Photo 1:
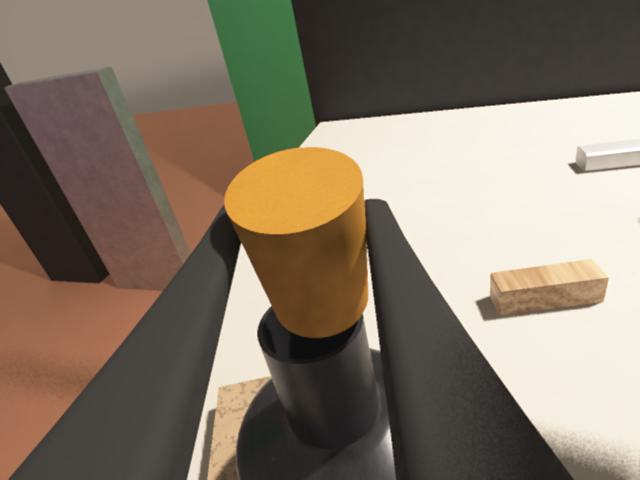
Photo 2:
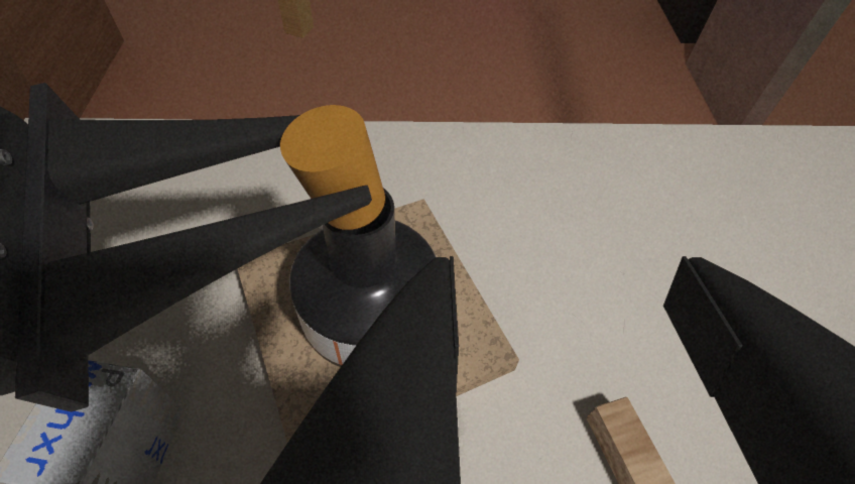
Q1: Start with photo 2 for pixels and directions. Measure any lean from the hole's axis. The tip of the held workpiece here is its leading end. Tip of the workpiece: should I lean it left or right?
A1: Left.

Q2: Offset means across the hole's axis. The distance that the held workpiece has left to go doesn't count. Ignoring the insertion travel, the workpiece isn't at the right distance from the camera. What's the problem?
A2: It's too close to the camera.

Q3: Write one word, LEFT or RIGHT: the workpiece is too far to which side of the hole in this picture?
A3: LEFT

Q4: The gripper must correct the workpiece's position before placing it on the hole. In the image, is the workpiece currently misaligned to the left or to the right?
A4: To the left

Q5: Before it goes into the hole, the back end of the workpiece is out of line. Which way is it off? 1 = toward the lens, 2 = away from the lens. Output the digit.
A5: 1

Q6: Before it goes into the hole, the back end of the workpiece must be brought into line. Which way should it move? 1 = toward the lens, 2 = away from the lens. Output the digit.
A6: 2
